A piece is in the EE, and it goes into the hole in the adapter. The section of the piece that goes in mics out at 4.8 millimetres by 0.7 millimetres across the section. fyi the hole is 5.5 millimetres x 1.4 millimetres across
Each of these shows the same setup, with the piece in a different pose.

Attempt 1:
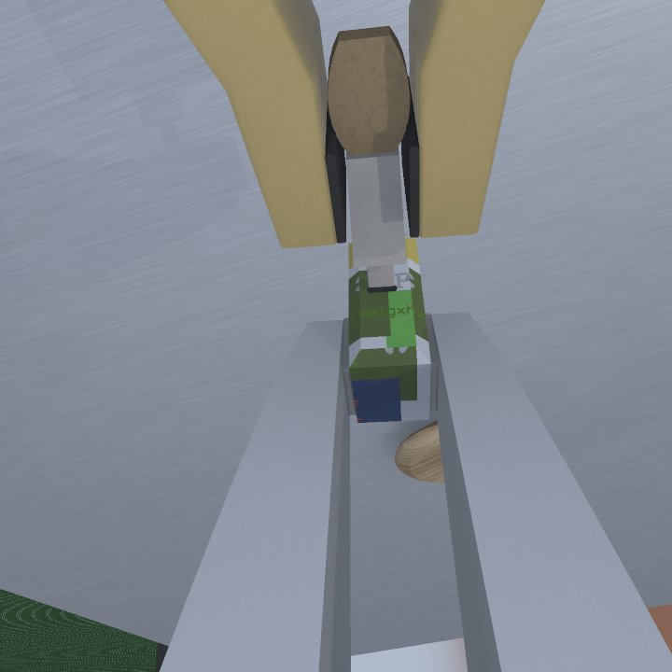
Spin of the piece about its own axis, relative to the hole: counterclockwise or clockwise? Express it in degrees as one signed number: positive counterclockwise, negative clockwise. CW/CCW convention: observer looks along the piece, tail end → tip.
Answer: 0
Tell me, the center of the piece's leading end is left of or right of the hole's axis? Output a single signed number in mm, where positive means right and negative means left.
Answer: 0.0
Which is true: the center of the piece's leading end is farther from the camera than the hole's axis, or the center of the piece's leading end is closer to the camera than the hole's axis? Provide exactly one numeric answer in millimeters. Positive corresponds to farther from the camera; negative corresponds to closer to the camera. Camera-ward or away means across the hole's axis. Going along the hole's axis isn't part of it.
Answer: 0.0
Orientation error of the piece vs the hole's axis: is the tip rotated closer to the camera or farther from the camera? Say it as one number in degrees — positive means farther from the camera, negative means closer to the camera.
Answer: 0
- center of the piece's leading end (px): (381, 285)
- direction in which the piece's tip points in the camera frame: [0.11, 0.64, 0.76]

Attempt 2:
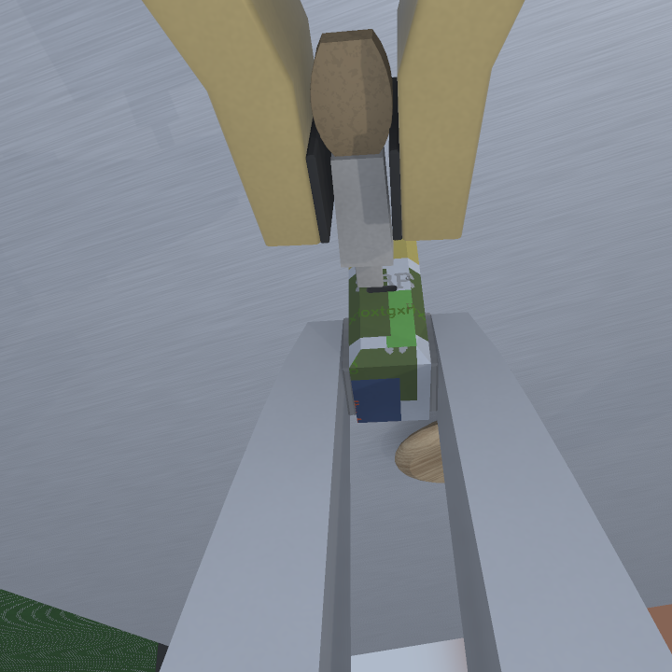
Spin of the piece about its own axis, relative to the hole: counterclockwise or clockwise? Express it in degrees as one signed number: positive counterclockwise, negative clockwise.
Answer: -3
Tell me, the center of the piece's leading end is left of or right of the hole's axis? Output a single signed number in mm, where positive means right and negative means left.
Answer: -2.0
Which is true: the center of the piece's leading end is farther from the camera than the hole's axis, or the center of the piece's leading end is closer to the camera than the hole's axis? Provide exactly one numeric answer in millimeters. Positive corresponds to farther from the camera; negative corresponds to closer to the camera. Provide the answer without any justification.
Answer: 0.2
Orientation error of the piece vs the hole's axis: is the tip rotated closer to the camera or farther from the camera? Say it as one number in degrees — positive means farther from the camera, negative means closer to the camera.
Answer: 0
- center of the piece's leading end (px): (370, 285)
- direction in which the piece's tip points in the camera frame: [0.11, 0.63, 0.76]

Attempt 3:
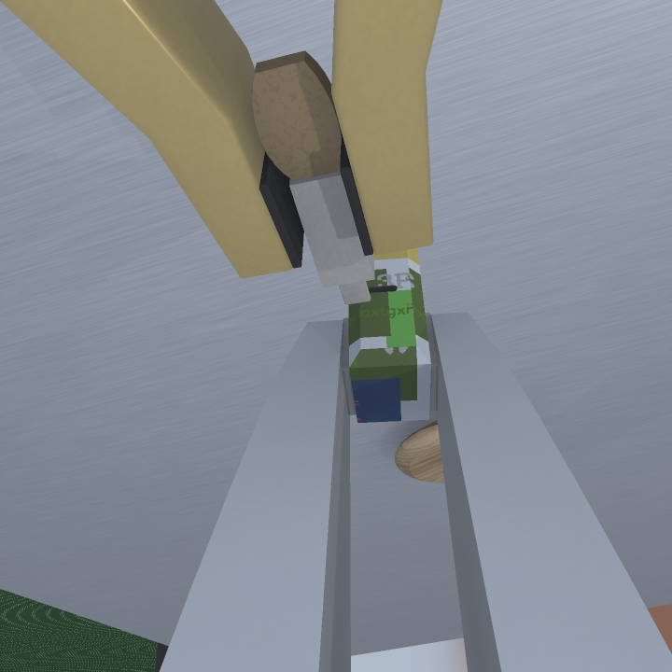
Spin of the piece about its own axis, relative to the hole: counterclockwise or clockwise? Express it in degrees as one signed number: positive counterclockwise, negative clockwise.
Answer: 0
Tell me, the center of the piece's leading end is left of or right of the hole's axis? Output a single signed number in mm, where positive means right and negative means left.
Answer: -4.5
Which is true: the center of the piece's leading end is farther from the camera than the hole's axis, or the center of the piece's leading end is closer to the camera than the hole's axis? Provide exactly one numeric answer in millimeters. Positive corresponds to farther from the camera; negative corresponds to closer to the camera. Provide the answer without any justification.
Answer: -3.0
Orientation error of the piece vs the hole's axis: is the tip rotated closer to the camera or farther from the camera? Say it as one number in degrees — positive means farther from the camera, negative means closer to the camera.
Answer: 0
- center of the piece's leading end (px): (358, 301)
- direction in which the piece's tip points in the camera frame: [0.24, 0.62, 0.74]
